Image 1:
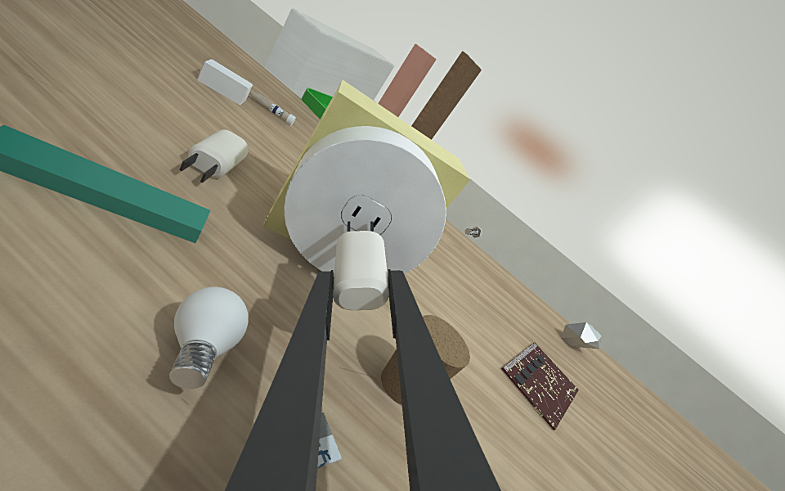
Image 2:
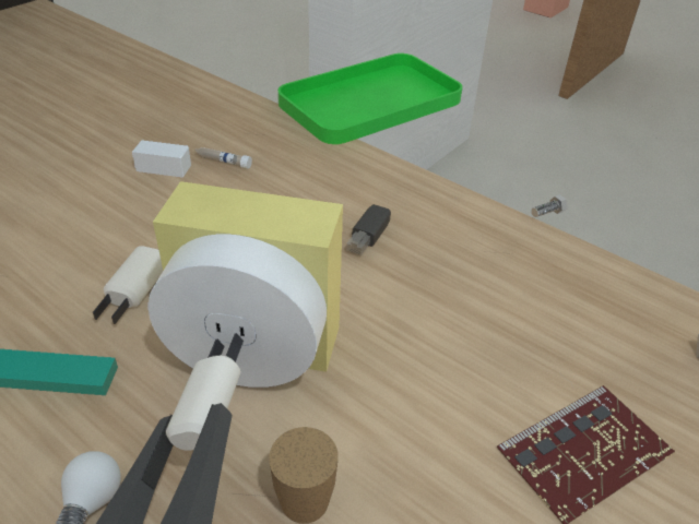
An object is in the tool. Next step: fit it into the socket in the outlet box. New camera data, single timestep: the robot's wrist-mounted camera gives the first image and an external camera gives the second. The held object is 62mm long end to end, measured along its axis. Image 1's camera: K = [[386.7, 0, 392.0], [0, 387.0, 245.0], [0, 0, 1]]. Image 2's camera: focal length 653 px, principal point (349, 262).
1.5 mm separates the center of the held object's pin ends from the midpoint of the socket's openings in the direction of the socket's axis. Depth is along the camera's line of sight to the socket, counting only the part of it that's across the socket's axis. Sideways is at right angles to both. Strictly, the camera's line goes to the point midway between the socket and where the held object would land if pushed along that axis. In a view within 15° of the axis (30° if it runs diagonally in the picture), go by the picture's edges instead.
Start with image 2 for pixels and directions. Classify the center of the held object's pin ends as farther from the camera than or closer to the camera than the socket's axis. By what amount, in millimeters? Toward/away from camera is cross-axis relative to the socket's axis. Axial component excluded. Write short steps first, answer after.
Image 2: tip at (229, 339), socket at (230, 329)
Image 1: tip at (360, 226), socket at (366, 216)
Let g be the gap along the axis, d the offset away from image 2's camera, and s the offset to the right in image 2
s ≈ 1.9 mm
In image 2 it looks 4.7 mm out along the axis: 0.78 g + 0.62 d = 4.7
In image 1 it looks -3.3 mm across the axis (right is positive): -0.79 d + 0.62 s = -3.3
Solving: g = 1.5 mm, d = 5.7 mm
Answer: Farther, 5.7 mm
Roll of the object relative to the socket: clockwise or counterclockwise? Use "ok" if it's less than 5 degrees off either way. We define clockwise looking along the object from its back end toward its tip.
Counterclockwise
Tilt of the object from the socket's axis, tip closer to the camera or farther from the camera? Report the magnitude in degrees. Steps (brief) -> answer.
Tip at (229, 339)
50 mm back along its center line: (197, 419)
If it were straight, that would be at (194, 418)
The difference has a component of 0.7 px closer to the camera
At about 1.16 px/mm, that's 0.7 / 1.16 = 0.6 mm
Its back end leans asin(0.6 / 50) = 1° that way, so its tip points farther from the camera
Answer: Farther, 1 degree
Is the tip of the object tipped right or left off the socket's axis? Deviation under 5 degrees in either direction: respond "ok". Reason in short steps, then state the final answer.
Tip at (229, 339)
50 mm back along its center line: (197, 419)
If it were straight, that would be at (194, 418)
The difference has a component of 2.8 px right
At about 2.18 px/mm, that's 2.8 / 2.18 = 1.3 mm
Its back end leans asin(1.3 / 50) = 1° that way, so its tip points left
Answer: ok
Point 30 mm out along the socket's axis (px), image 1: (365, 245)
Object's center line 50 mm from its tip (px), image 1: (360, 281)
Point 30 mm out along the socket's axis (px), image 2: (209, 374)
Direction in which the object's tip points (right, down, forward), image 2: [0.16, -0.65, 0.74]
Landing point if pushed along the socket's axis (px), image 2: (230, 337)
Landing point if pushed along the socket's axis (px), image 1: (360, 224)
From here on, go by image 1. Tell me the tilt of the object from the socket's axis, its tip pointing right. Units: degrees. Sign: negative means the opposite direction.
-1
